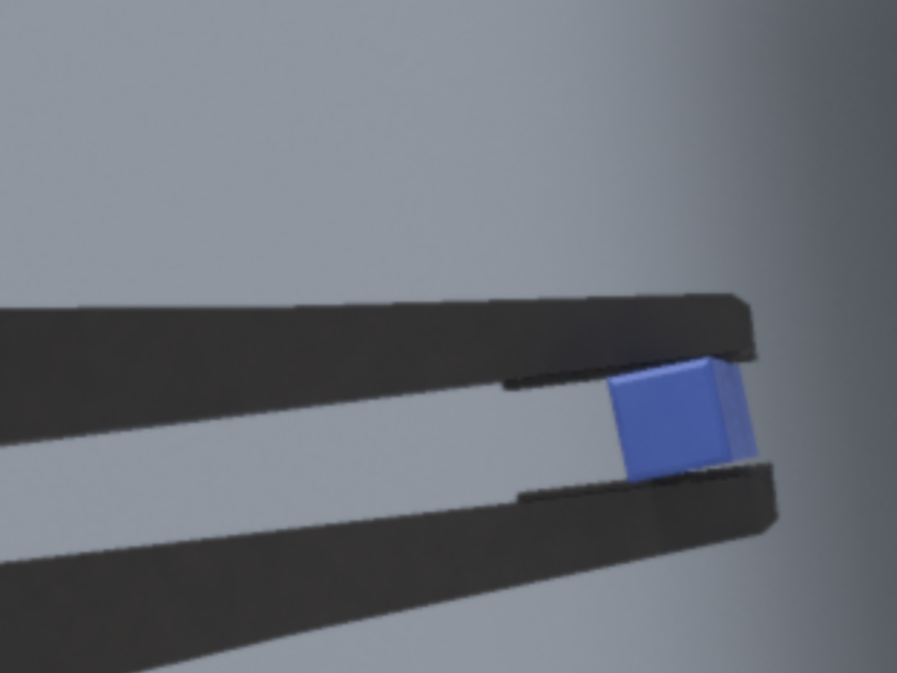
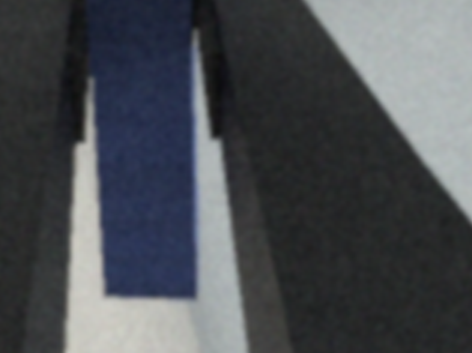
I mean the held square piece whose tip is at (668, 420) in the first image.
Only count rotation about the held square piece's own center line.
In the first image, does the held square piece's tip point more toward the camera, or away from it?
toward

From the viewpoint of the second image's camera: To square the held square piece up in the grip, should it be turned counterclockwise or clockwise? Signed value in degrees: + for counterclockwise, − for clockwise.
4.5

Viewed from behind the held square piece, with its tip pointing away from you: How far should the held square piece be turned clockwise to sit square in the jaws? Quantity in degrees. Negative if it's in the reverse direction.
-4.5
